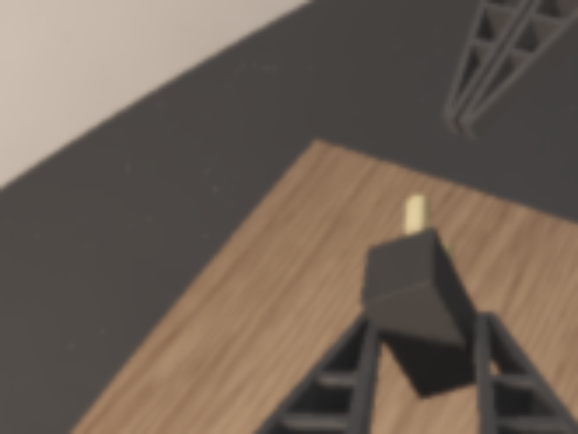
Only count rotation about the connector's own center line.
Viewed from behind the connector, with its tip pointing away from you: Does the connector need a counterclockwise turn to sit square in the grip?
No

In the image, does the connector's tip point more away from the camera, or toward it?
Away
